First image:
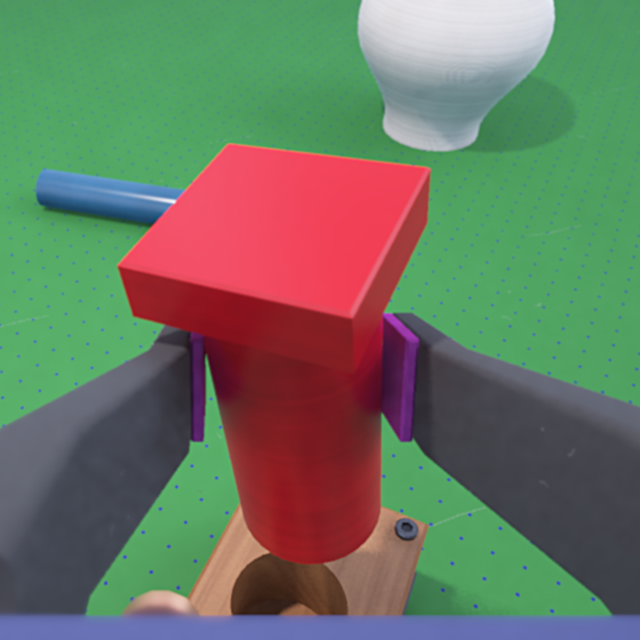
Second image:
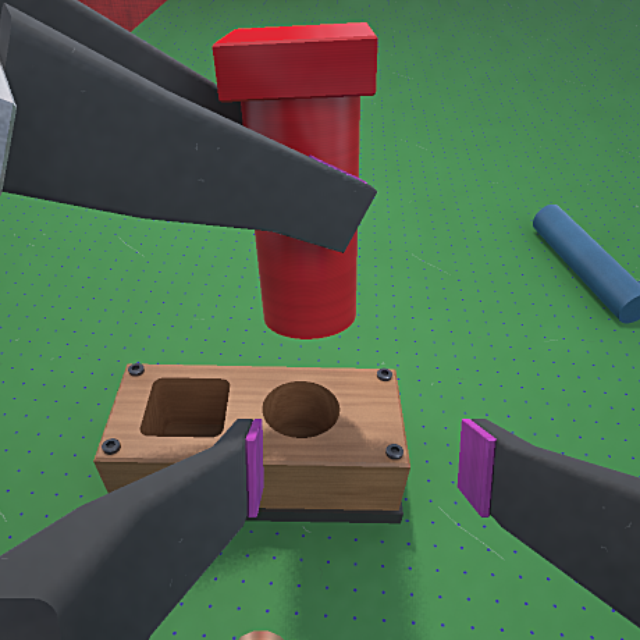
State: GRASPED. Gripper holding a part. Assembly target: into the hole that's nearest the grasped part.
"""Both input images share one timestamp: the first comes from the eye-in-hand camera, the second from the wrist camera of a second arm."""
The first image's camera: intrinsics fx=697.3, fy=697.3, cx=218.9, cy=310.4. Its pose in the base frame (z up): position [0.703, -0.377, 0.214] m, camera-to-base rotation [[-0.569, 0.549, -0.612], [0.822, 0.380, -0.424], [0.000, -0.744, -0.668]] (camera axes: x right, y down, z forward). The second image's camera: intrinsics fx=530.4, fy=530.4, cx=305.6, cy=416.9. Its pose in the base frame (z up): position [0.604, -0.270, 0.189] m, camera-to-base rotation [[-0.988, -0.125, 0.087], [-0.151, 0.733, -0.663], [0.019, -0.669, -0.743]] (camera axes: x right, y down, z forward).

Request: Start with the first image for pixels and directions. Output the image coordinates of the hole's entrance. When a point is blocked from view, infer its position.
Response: [289, 604]

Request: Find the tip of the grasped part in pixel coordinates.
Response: [310, 499]

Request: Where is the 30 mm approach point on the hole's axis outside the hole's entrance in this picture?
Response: [297, 544]

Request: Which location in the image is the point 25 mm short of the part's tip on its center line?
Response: [302, 427]

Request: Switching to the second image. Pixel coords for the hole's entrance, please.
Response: [301, 408]

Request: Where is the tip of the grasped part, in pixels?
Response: [309, 314]

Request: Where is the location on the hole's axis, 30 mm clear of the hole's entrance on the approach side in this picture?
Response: [302, 349]

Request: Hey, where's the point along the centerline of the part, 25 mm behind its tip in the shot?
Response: [306, 239]

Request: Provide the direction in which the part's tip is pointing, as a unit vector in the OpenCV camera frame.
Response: [0.04, 0.76, 0.65]

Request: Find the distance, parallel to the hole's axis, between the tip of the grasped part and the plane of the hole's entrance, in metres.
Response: 0.0457 m

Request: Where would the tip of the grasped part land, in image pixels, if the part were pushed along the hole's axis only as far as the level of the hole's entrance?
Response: [306, 409]

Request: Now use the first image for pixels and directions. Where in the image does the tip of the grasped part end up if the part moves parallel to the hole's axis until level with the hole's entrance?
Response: [295, 598]

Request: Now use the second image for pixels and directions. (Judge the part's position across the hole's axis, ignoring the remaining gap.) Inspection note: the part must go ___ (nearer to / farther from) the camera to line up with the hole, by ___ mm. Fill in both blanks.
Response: Farther from, 0.7 mm

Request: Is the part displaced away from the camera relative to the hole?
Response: No

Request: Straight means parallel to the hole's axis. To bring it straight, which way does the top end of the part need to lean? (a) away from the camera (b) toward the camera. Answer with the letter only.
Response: b

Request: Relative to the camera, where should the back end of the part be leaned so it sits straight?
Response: Toward the camera

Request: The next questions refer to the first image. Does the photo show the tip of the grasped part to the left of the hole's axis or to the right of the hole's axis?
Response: Right

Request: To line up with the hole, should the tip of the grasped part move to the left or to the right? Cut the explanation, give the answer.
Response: Left
